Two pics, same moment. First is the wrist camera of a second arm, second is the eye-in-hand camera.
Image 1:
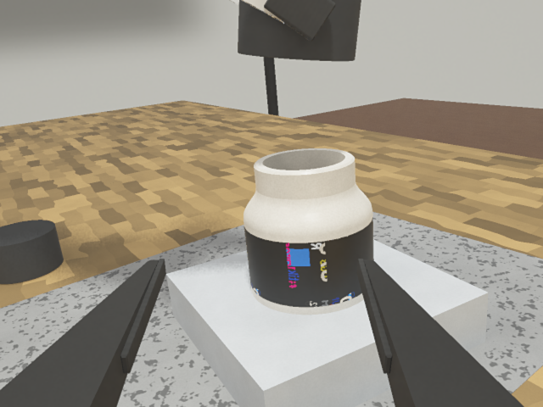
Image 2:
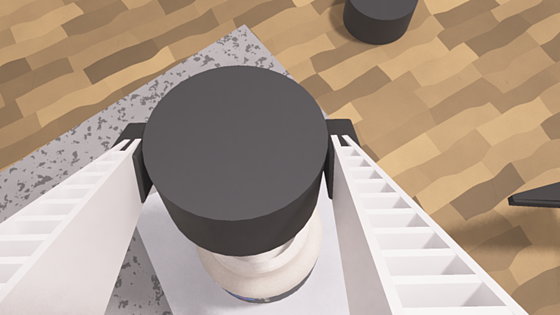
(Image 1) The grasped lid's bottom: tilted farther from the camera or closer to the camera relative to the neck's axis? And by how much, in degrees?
0°

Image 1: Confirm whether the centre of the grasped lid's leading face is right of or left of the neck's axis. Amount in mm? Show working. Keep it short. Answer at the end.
Bottom at (296, 56), neck at (303, 159)
Gap along the axis ≈ 47.5 mm
Pushed straight on, it lands at (303, 158)
Its miss has a component of 0.5 px left
Scale that way ≈ 2.08 px/mm
Offset = 0.5 / 2.08 = 0.2 mm
Answer: 0.2 mm left

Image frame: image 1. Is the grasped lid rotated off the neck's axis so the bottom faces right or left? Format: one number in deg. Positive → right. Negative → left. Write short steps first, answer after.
Bottom at (296, 56)
10 mm back along its center line: (297, 32)
If it were straight, that would be at (294, 33)
The difference has a component of 3.2 px right
At about 2.25 px/mm, that's 3.2 / 2.25 = 1.4 mm
Its top leans asin(1.4 / 10) = 8° that way, so its bottom points left
Answer: -8

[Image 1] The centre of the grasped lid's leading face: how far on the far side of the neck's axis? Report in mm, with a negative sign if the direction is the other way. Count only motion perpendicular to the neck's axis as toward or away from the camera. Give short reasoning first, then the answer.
Image 1: bottom at (296, 56), neck at (303, 159)
Image 2: bottom at (242, 182), neck at (255, 217)
Let g be the gap along the axis, d the offset away from image 1's camera, and s the offset to the right in image 1
s ≈ -0.3 mm
In image 1 it looks 46.5 mm out along the axis: 0.97 g + 0.24 d = 46.5
In image 2 it looks -1.4 mm across the axis (right is positive): -0.96 d + 0.29 s = -1.4
Solving: g = 47.6 mm, d = 1.4 mm
Answer: 1.4
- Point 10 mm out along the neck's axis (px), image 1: (302, 138)
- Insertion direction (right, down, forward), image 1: [0.08, 0.94, 0.32]
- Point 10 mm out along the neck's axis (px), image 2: (253, 211)
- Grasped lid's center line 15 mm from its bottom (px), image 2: (239, 159)
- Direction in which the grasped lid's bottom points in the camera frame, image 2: [-0.01, 0.51, 0.86]
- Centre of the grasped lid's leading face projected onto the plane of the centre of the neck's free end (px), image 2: (252, 217)

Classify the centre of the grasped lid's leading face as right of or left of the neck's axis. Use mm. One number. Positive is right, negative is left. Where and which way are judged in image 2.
-1.4

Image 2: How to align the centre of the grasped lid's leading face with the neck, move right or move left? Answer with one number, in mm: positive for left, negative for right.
-1.4
